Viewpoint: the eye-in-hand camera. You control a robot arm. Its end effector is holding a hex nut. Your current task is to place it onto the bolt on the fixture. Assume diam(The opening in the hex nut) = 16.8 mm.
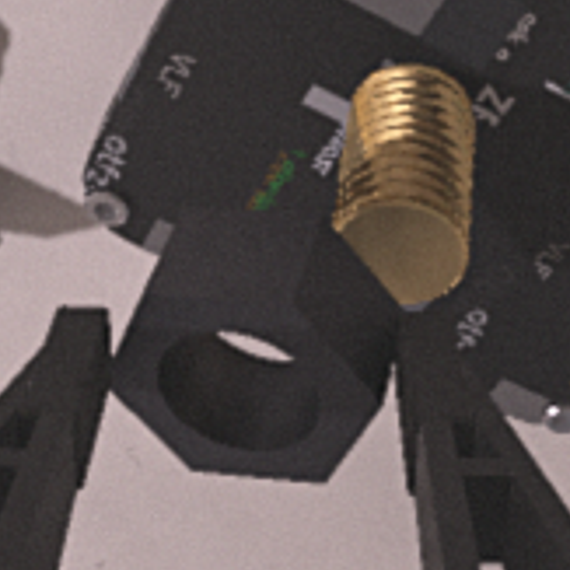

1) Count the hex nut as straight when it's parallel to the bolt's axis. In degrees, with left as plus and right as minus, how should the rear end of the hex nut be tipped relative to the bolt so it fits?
-6°

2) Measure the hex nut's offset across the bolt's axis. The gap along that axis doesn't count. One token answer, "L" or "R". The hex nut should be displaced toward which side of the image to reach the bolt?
R
